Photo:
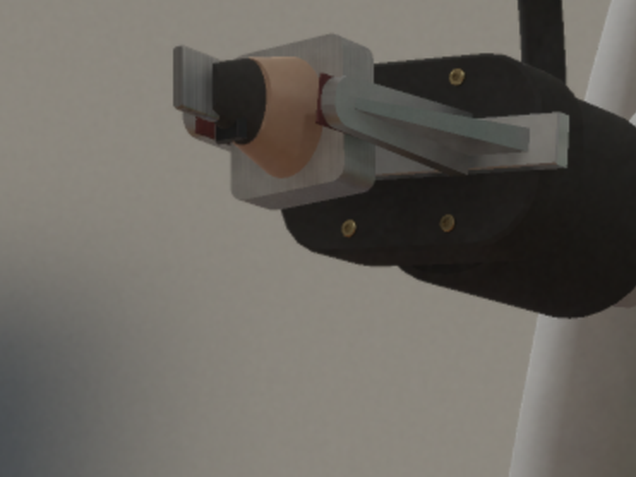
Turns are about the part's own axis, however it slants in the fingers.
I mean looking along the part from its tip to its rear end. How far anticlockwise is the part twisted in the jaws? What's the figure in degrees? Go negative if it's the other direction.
+7
